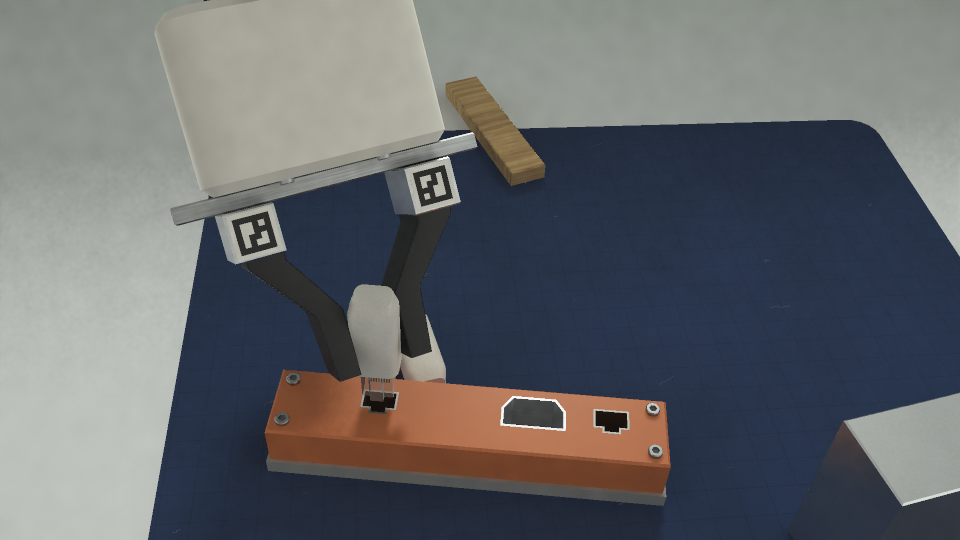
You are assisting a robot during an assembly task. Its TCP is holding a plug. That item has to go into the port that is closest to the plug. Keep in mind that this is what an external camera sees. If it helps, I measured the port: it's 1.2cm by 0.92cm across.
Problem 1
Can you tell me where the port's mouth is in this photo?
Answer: (379, 399)

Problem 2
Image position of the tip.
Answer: (379, 389)

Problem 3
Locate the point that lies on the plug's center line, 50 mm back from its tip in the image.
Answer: (372, 298)

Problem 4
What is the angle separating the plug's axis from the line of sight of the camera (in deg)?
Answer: 38°

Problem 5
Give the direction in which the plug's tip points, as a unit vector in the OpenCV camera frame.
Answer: [-0.03, 0.71, 0.70]

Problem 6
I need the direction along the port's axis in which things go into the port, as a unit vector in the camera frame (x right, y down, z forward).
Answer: [-0.03, 0.71, 0.70]

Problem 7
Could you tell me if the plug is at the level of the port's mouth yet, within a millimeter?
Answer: no

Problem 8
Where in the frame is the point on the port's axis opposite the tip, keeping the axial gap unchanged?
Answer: (379, 390)

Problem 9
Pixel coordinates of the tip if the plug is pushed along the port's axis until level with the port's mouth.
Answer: (379, 399)

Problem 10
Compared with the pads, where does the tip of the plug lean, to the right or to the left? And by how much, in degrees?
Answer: 0°

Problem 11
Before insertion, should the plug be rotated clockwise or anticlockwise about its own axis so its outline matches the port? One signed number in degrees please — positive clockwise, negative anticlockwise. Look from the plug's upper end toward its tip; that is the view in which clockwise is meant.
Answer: 0

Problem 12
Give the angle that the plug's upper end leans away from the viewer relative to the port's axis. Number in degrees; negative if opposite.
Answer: 0

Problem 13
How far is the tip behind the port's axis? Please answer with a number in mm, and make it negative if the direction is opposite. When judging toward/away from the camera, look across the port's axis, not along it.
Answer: 0.1

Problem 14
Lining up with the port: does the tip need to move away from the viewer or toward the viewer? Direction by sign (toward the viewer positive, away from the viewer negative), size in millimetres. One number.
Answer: 0.1
